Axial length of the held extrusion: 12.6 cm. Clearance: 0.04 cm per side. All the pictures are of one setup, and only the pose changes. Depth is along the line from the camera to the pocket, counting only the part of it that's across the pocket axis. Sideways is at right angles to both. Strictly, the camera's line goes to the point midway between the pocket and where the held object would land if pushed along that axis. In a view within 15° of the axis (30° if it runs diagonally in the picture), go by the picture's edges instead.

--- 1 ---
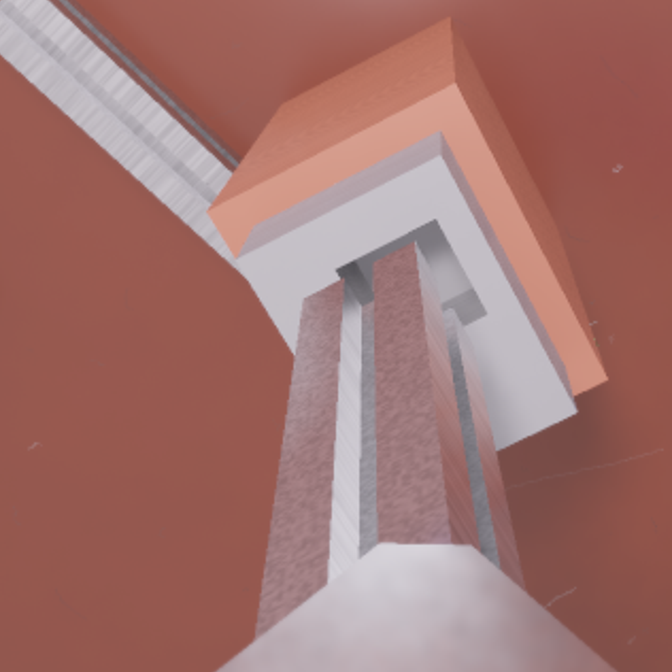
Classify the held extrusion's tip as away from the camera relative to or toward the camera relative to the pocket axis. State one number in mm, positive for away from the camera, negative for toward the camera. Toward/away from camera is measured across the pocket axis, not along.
-4.2
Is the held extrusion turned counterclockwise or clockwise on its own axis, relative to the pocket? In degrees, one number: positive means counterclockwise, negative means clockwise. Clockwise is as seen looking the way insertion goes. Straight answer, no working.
0
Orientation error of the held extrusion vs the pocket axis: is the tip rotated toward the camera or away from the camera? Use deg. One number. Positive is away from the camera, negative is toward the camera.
-1
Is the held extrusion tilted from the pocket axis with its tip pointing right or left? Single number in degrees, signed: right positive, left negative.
-3
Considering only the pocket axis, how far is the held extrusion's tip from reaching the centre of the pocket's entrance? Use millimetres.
28.8 mm

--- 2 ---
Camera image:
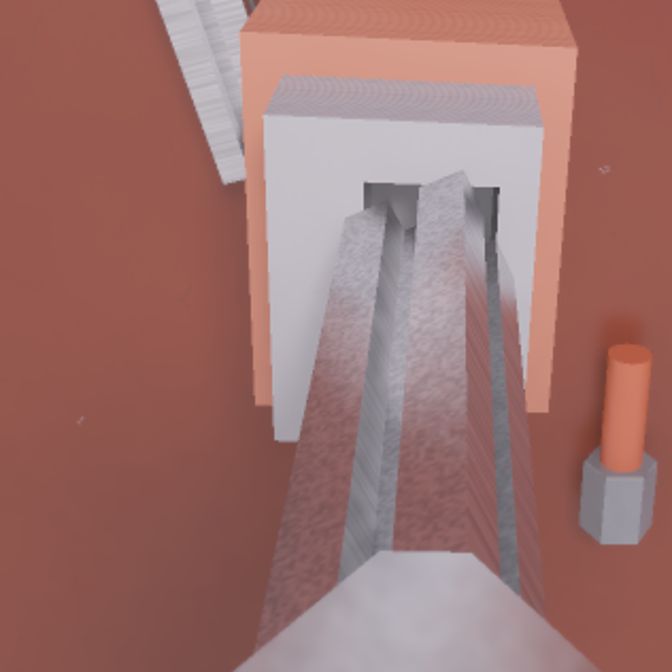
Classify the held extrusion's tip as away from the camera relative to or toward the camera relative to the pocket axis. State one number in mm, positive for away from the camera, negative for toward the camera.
-0.1
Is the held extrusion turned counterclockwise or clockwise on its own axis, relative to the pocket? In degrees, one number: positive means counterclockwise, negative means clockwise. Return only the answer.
26
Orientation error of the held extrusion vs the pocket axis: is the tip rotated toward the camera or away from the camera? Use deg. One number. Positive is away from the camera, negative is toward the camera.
-2
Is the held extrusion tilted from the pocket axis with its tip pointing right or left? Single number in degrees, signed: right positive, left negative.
0
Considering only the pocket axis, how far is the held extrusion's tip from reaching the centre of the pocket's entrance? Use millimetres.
0.5 mm

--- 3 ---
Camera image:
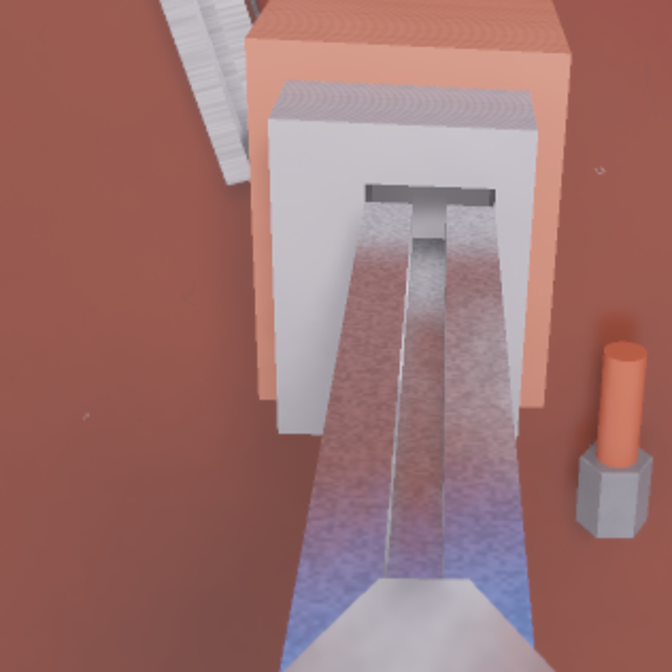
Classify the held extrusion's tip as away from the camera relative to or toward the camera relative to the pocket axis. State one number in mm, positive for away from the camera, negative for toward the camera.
0.0
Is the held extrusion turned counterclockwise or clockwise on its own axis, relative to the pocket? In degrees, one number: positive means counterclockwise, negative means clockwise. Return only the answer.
0
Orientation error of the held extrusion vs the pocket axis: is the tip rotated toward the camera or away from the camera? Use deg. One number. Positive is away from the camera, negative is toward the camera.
0
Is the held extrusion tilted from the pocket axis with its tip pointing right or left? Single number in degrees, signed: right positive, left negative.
0
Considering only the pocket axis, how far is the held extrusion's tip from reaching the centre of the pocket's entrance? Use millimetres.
7.1 mm

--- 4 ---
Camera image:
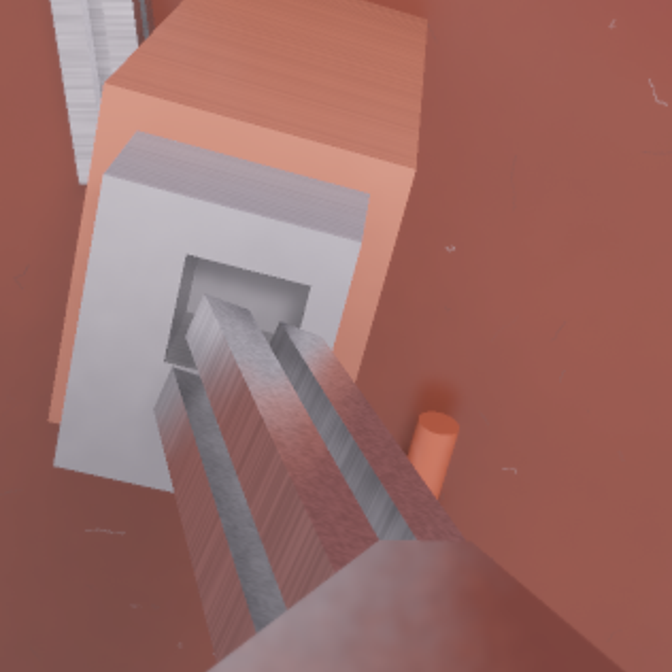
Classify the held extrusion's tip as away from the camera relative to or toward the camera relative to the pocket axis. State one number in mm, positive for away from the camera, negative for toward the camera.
0.0
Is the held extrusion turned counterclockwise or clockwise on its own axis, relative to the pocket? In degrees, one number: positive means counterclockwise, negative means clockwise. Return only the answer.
-12
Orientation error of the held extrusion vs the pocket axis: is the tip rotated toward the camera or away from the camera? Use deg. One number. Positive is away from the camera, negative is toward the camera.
14
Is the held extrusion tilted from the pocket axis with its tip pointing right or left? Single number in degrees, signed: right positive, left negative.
-13
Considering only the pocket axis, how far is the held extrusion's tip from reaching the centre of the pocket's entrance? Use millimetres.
15.1 mm

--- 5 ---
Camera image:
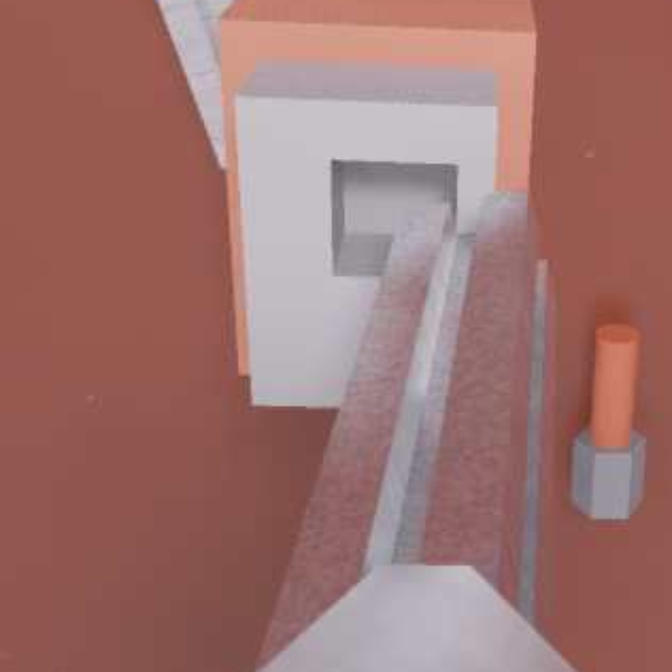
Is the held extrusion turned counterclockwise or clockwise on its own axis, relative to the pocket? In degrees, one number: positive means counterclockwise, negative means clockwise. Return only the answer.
16
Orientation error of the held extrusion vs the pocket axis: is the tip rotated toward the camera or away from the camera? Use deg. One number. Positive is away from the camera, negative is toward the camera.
-1
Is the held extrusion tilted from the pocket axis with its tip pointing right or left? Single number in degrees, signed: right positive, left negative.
4
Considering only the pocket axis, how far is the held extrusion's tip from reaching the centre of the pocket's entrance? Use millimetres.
13.8 mm
